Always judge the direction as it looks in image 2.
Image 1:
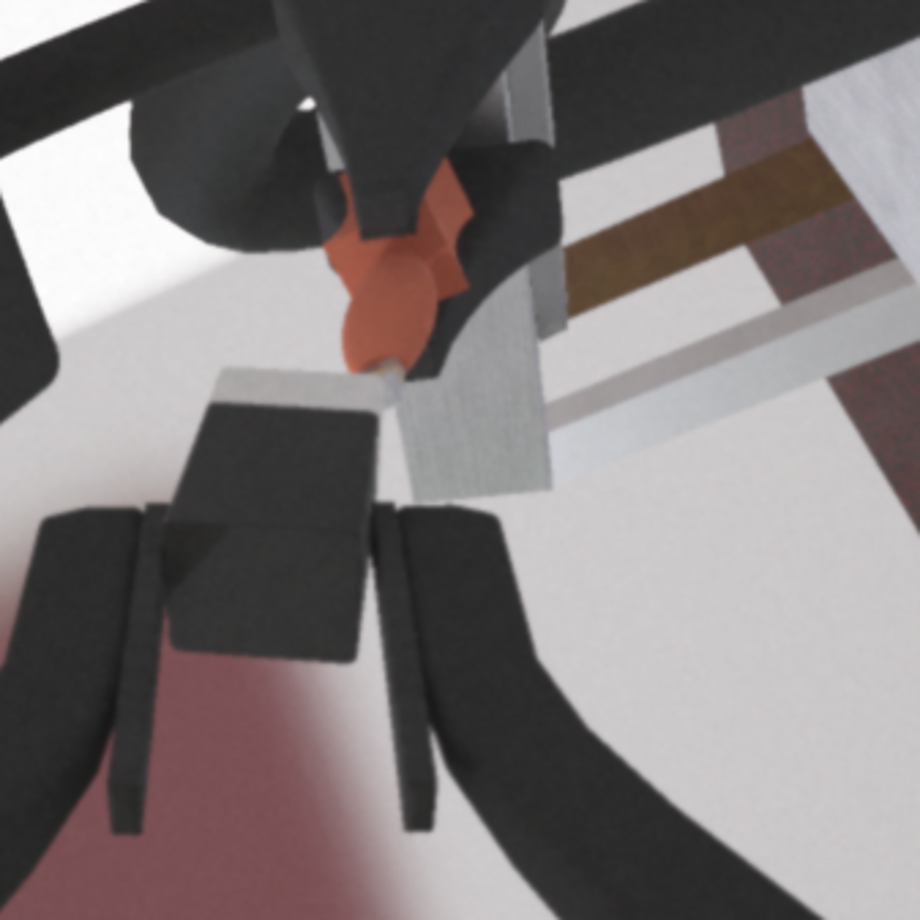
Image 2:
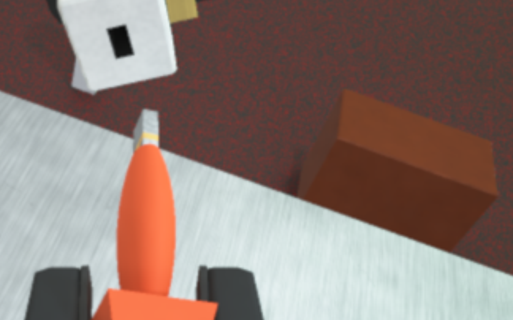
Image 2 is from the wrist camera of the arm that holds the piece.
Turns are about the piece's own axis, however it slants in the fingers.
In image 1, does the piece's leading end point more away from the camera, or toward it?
Toward
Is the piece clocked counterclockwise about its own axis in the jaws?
No
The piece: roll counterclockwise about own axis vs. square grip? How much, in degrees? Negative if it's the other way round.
-17.0
